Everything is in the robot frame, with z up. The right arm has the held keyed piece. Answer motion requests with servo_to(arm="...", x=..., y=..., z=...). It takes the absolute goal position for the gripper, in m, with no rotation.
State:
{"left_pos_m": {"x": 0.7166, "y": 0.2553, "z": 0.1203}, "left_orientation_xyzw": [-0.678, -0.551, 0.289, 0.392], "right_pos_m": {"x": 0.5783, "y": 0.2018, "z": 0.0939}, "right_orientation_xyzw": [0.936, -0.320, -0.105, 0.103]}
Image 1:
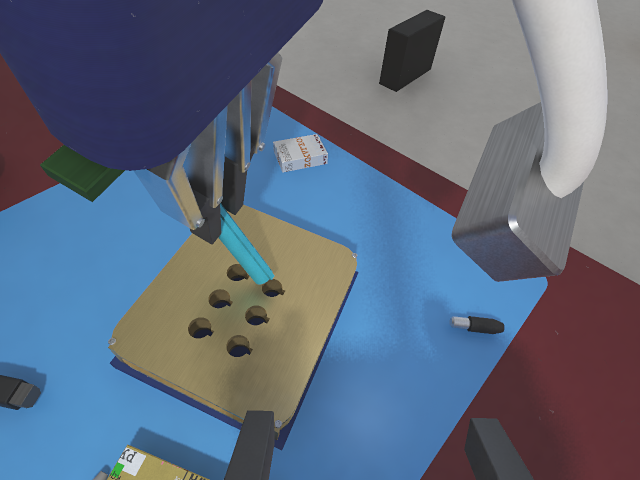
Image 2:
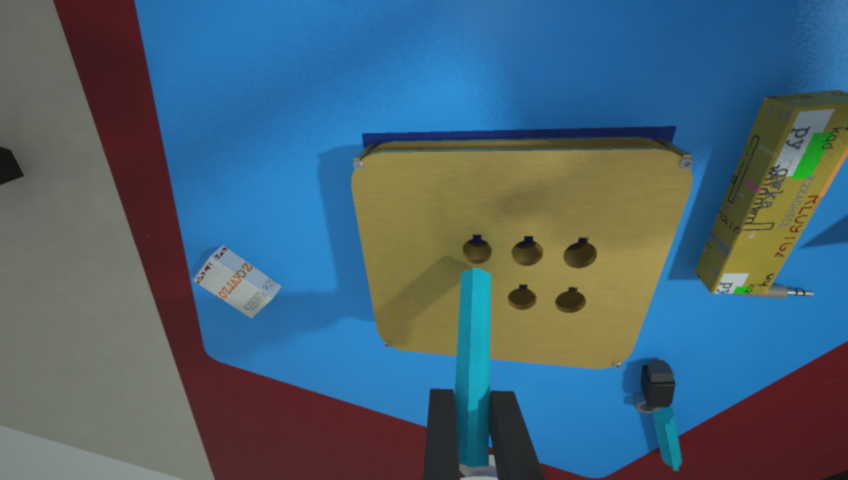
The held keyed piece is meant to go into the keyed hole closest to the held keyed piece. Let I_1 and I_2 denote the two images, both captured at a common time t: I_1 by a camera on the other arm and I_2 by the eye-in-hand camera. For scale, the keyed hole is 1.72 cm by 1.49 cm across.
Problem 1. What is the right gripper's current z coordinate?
0.0939
